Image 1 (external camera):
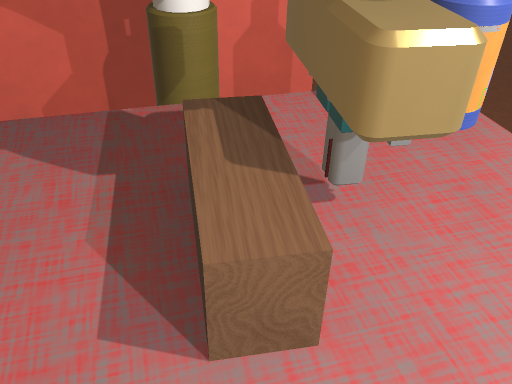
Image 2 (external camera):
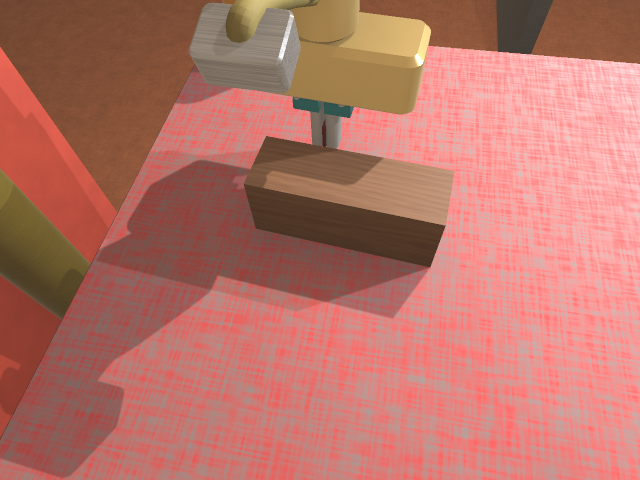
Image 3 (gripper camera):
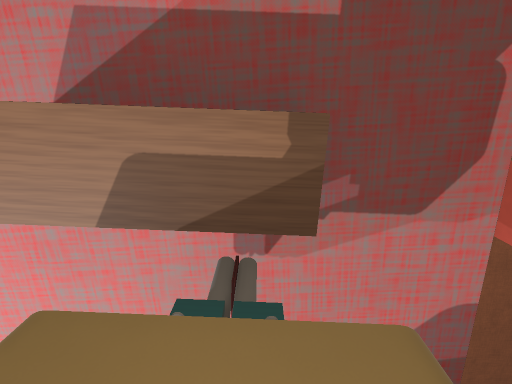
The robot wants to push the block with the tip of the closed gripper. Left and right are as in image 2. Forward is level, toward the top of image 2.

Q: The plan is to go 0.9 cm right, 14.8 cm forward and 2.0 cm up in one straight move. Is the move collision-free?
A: No
